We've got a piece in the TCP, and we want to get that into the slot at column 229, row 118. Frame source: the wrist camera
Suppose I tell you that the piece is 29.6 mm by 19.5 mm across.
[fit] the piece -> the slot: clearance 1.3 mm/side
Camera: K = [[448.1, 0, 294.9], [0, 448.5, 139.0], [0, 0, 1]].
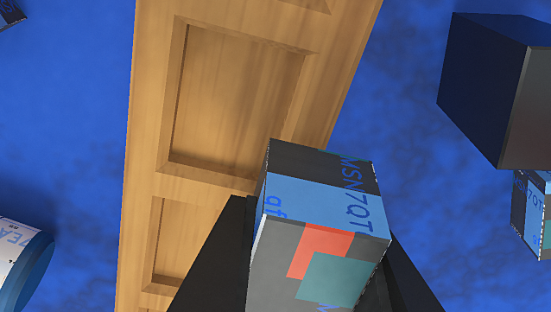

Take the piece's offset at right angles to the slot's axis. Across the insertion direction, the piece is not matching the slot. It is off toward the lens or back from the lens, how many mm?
Back from the lens, 13.1 mm.
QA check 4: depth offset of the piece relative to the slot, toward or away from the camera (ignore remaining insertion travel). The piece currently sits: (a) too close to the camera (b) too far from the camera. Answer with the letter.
b
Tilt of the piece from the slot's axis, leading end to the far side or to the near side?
Far side
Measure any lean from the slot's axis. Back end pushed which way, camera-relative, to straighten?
Away from the camera.
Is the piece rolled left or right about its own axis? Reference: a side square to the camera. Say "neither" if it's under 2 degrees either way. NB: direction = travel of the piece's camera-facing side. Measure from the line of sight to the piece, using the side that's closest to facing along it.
Right
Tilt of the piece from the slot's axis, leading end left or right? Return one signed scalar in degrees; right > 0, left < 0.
-1
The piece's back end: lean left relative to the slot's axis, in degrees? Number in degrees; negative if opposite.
-1
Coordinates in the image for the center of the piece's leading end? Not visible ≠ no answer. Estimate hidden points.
(299, 207)
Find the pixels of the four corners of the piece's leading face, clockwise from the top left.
(271, 138), (368, 161), (322, 264), (240, 248)
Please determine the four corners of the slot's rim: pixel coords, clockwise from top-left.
(184, 27), (305, 60), (265, 189), (165, 166)
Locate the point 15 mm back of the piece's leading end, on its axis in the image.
(300, 265)
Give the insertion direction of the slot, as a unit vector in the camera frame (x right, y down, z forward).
[0.03, -0.57, 0.82]
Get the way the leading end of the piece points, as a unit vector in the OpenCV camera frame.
[0.00, -0.54, 0.84]
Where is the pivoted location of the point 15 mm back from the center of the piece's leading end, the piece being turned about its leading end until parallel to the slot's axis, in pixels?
(298, 268)
